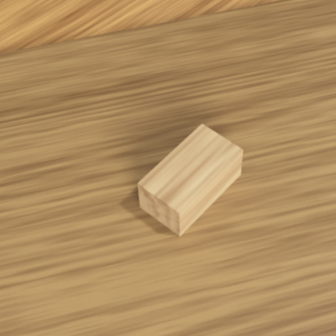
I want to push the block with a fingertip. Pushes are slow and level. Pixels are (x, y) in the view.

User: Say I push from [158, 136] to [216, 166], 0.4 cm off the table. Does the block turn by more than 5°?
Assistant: Yes.
